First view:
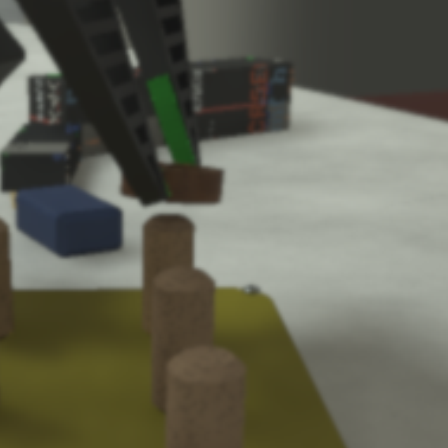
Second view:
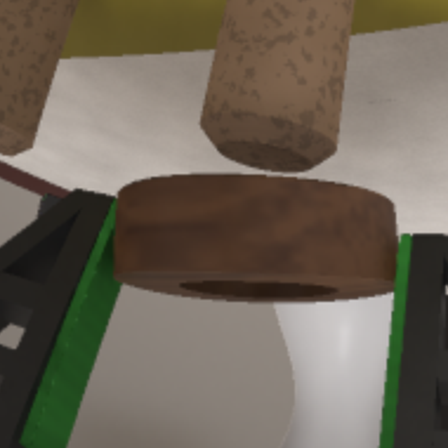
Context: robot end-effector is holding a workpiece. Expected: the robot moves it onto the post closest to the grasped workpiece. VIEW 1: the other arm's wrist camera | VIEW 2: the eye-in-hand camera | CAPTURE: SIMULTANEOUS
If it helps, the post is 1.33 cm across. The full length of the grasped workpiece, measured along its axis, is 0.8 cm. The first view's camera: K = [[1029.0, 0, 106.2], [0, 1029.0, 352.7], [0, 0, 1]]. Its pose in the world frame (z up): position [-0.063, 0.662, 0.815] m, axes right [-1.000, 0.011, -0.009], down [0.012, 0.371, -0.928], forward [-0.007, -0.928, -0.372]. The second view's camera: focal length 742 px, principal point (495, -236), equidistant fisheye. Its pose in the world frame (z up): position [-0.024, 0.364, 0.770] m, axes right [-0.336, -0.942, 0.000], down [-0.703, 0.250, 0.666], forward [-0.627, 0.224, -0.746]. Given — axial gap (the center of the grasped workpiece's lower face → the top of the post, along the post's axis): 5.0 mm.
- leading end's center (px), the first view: (170, 198)
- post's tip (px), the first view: (168, 217)
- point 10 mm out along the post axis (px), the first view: (169, 178)
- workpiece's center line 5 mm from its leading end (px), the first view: (172, 178)
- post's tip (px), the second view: (264, 157)
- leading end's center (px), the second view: (256, 207)
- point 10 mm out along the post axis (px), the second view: (250, 257)
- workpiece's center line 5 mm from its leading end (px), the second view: (257, 259)
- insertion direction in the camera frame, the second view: [0.00, -0.67, 0.75]
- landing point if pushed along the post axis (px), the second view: (263, 158)
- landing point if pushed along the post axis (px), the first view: (170, 217)
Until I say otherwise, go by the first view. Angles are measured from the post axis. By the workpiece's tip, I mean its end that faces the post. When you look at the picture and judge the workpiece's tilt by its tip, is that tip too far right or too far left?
The tip is too far left.
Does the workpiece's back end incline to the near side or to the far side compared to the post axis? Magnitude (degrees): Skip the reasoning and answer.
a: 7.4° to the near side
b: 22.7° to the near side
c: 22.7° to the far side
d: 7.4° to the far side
d
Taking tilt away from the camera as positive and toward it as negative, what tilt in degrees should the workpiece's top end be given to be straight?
-7.4°
